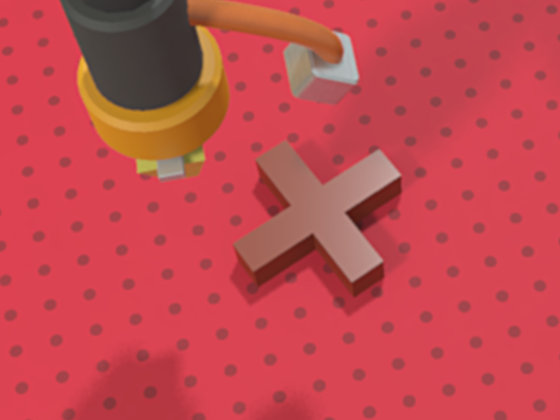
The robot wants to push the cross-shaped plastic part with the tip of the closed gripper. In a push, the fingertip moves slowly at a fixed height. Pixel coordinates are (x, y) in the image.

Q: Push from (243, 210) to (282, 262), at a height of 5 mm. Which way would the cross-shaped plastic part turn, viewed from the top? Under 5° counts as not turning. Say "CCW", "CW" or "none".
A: CCW
